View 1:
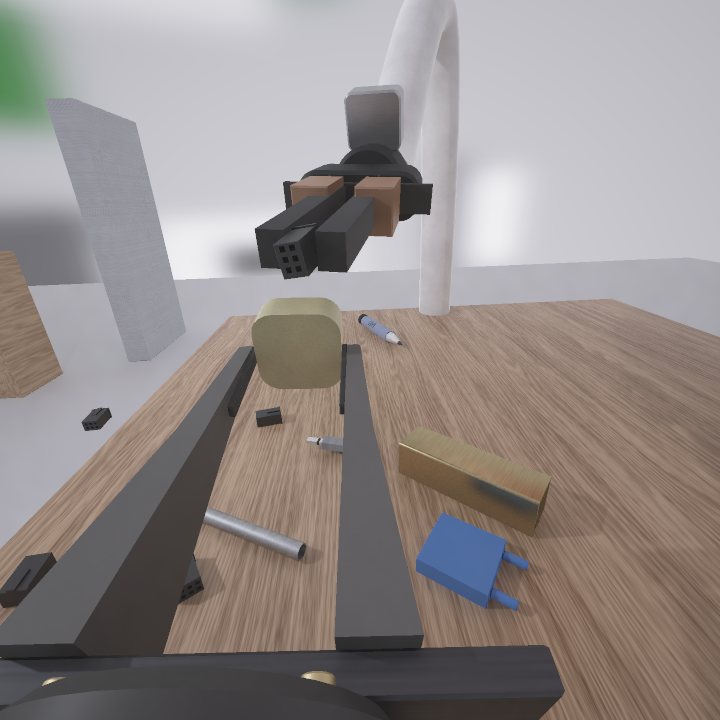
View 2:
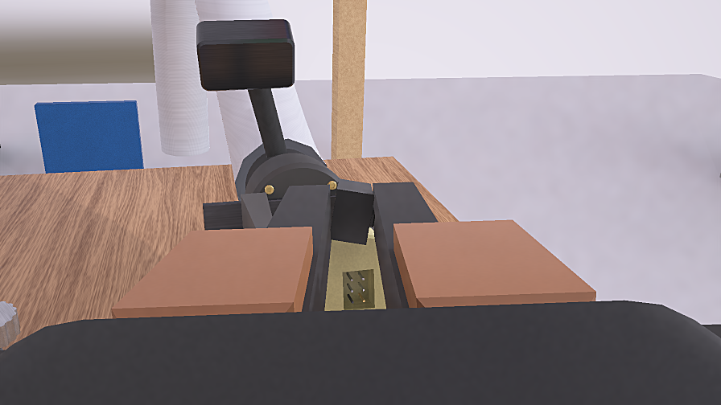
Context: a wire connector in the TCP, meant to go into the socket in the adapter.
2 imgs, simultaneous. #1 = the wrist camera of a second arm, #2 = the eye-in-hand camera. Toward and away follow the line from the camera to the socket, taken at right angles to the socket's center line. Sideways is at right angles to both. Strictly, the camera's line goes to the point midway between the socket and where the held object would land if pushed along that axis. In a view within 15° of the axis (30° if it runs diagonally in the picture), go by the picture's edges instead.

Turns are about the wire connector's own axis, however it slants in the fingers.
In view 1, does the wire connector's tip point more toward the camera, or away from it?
Toward
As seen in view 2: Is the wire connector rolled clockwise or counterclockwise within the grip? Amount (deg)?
Clockwise, 11 deg
